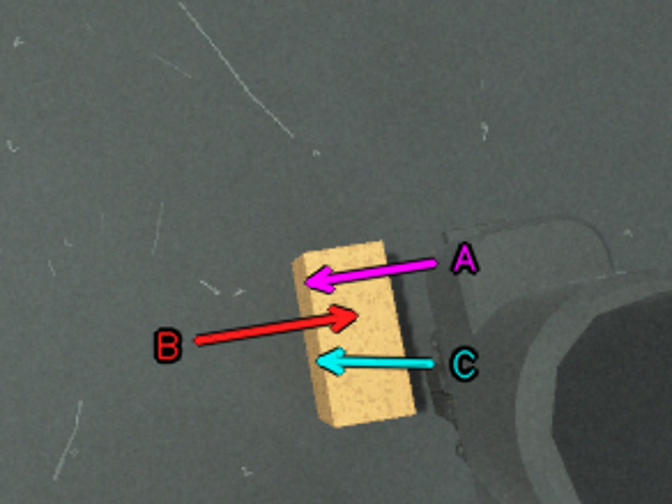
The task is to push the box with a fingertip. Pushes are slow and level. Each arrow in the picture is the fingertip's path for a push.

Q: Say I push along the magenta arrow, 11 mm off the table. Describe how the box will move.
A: It slides, and turns counterclockwise by about 30° (seen from above).
